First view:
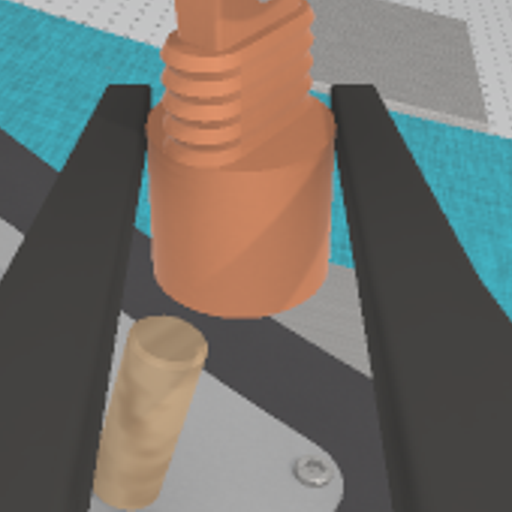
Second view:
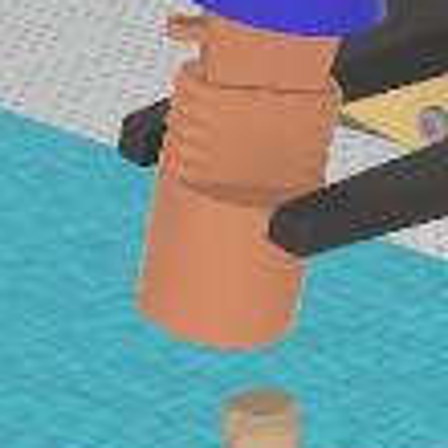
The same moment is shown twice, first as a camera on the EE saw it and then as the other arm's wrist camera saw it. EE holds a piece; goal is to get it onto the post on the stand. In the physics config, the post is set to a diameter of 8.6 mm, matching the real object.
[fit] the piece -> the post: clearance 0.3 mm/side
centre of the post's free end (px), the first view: [169, 338]
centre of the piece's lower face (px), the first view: [240, 265]
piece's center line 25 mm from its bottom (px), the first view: [240, 48]
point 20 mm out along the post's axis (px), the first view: [212, 192]
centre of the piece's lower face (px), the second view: [215, 307]
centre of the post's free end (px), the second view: [261, 401]
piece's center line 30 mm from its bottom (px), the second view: [264, 56]
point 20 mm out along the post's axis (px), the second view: [261, 230]
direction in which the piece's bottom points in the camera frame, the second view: [-0.19, 0.82, 0.54]
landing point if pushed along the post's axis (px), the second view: [216, 394]
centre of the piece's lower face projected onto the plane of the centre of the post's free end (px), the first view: [217, 336]
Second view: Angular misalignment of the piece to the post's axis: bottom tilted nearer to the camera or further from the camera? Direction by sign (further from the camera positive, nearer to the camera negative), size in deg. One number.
+9
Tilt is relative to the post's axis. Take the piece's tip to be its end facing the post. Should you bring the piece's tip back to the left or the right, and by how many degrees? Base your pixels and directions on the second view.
The right, 10°
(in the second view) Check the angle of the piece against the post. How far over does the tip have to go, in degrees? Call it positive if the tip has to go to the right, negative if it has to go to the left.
+10°
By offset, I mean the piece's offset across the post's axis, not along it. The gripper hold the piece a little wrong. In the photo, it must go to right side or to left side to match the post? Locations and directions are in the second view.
Right side
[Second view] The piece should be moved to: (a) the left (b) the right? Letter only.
b
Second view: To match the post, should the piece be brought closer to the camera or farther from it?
Closer
